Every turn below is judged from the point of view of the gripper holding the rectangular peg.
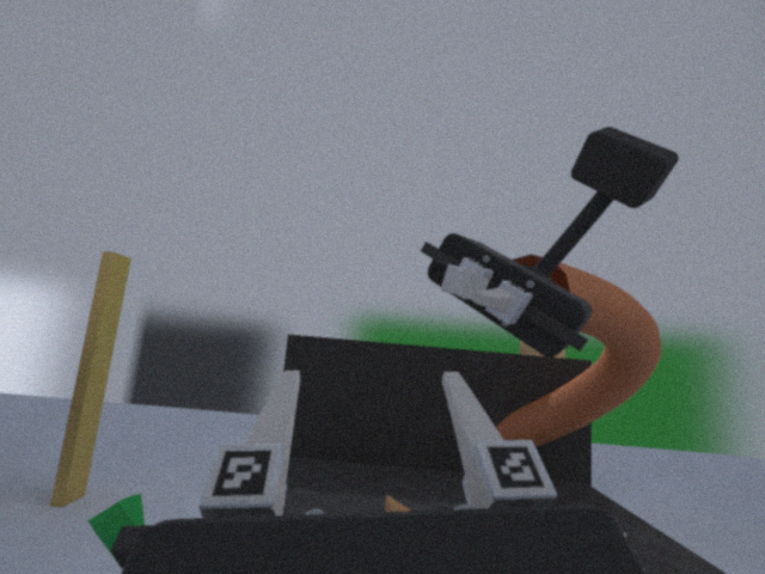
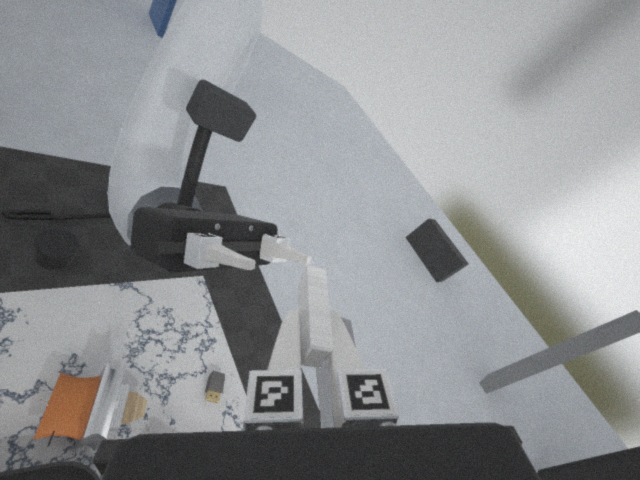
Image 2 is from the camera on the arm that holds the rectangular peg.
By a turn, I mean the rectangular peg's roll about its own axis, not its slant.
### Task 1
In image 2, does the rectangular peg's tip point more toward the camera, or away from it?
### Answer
away
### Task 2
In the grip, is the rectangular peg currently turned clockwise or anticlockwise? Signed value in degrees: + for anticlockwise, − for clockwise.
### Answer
-16
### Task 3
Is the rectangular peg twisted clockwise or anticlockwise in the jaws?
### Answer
clockwise
